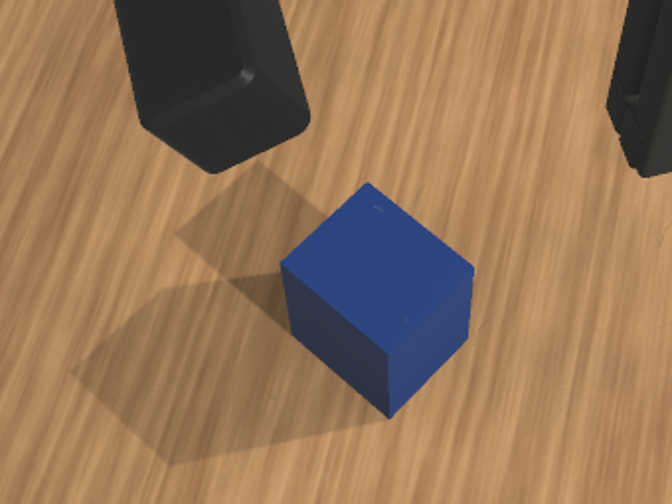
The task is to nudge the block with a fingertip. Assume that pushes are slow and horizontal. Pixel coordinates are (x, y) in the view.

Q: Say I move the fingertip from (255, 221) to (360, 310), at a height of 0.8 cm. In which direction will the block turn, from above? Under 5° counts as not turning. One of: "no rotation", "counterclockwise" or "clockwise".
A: no rotation
